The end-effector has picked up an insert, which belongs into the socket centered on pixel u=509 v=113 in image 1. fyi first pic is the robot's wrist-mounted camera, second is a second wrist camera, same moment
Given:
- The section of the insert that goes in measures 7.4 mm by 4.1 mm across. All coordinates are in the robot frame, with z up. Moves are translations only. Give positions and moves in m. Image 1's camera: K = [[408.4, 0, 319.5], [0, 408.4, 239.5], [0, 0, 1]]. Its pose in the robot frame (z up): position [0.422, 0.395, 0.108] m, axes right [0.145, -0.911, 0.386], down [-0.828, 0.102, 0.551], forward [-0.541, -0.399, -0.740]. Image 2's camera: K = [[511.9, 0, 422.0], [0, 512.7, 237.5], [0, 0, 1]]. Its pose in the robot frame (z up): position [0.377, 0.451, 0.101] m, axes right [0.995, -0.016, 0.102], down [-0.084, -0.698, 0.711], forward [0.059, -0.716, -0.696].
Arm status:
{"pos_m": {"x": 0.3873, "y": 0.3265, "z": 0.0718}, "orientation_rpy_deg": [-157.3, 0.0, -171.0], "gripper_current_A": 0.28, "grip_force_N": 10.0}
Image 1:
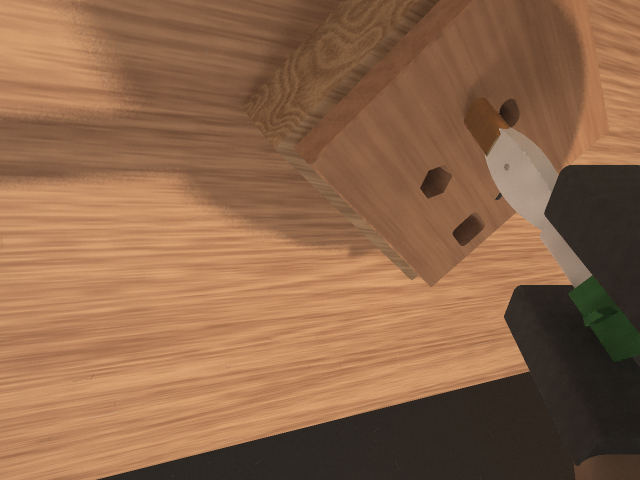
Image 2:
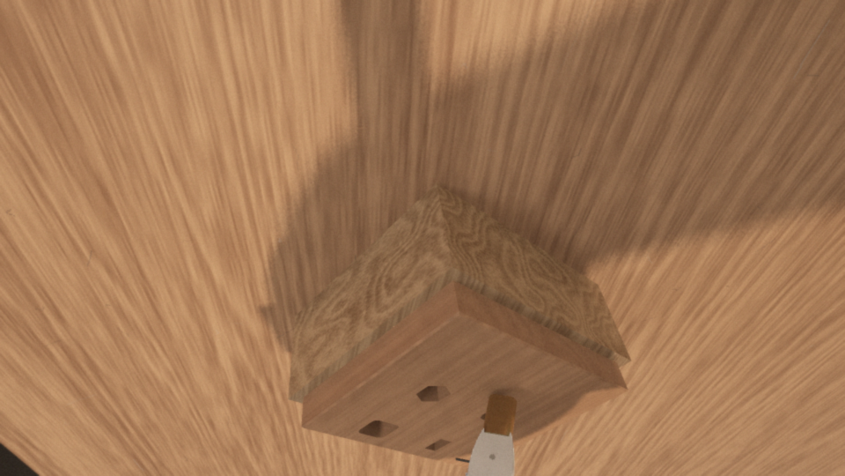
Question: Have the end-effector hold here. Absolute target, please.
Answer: {"x": 0.3873, "y": 0.3265, "z": 0.0718}

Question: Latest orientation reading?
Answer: [-157.3, 0.0, -171.0]

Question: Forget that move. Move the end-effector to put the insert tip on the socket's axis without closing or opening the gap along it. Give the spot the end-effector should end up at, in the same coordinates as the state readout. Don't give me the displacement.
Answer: {"x": 0.3863, "y": 0.3133, "z": 0.0718}
